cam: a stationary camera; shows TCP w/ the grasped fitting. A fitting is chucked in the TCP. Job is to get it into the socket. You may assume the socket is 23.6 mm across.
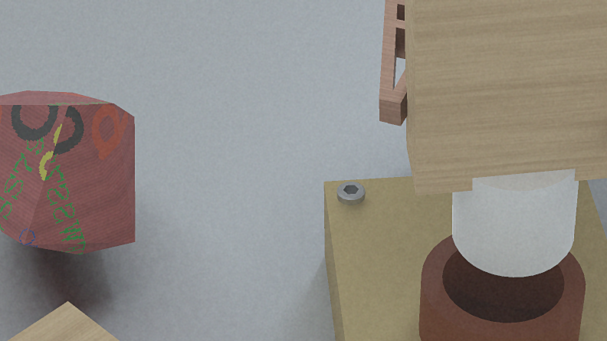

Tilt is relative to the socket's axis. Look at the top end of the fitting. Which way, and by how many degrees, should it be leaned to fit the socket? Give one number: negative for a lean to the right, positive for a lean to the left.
-2°

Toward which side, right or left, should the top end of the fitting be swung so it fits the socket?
right

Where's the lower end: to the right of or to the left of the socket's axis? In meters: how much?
Right, 0.0010 m

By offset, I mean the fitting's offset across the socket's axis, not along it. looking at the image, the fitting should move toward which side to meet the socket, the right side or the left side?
the left side

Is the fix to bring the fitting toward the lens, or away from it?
Toward the lens, 4.7 mm.

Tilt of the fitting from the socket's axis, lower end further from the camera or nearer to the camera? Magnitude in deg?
Further, 1 degree

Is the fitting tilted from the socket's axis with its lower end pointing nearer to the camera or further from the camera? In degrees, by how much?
Further, 1 degree
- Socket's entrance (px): (503, 279)
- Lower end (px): (512, 236)
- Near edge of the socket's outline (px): (499, 322)
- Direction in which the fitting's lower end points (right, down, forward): [0.04, 0.75, 0.67]
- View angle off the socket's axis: 46 degrees
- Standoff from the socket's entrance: 0.0071 m
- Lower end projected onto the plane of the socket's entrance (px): (510, 263)
